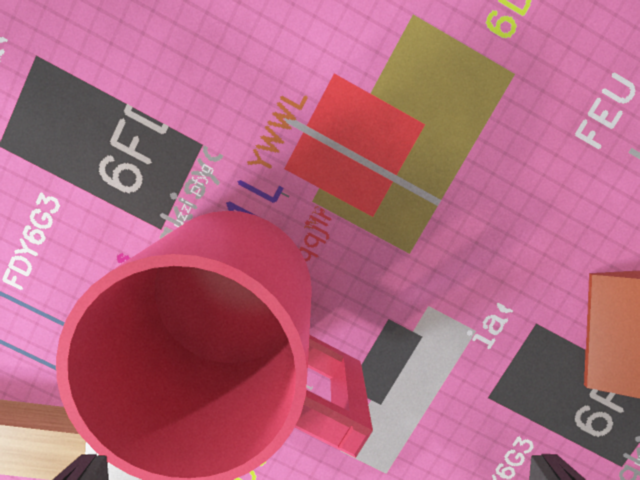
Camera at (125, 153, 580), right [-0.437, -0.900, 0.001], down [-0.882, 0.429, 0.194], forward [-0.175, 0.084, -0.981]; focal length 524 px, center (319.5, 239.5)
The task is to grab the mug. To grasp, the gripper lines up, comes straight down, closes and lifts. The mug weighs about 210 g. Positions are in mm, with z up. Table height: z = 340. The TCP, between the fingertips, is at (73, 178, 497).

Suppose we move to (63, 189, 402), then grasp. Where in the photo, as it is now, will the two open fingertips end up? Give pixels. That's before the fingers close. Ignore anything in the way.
(201, 340) and (407, 340)

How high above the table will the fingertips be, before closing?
62 mm

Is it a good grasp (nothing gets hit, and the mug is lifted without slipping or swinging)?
Yes.
